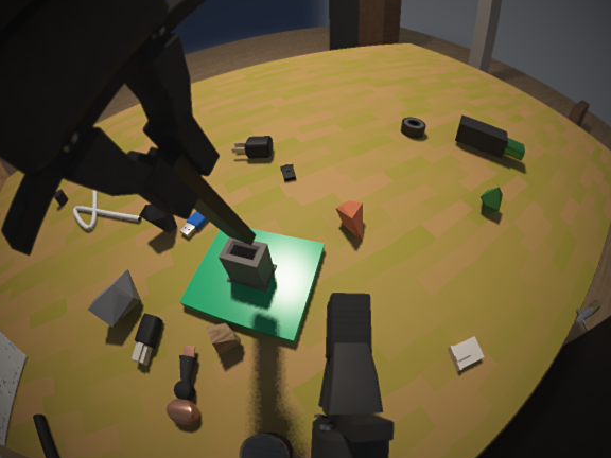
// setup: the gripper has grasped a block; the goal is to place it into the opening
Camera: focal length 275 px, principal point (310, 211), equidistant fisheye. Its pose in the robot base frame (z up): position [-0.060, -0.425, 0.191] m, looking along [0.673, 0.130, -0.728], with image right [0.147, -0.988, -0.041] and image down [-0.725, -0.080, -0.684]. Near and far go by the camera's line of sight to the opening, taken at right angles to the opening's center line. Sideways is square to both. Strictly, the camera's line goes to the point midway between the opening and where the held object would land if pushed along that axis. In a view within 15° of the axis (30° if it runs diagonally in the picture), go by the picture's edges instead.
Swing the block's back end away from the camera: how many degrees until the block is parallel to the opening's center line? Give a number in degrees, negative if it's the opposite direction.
17
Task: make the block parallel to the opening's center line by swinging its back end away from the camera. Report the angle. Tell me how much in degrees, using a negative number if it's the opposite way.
17
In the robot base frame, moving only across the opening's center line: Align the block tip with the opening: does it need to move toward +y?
Yes
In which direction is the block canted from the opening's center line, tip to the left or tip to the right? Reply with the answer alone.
Right
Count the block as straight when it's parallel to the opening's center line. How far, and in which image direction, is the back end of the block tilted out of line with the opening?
13° to the left
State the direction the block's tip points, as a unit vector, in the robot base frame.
[0.36, -0.02, -0.93]
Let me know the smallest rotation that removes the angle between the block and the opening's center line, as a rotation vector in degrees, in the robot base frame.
[1, 21, 0]
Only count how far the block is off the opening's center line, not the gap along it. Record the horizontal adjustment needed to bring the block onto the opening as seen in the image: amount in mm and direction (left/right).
3.2 mm left
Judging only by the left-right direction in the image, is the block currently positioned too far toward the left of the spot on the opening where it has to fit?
No
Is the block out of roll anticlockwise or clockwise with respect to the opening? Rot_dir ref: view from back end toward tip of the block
Clockwise
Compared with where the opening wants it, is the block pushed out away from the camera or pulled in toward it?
Pulled in
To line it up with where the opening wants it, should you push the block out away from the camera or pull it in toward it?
Push out
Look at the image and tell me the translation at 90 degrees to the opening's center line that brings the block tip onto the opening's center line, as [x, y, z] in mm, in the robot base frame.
[4.8, 7.1, 0.0]
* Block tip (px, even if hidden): (242, 235)
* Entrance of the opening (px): (242, 250)
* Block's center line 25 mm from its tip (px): (226, 221)
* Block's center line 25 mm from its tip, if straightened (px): (232, 207)
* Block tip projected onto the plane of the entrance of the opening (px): (250, 257)
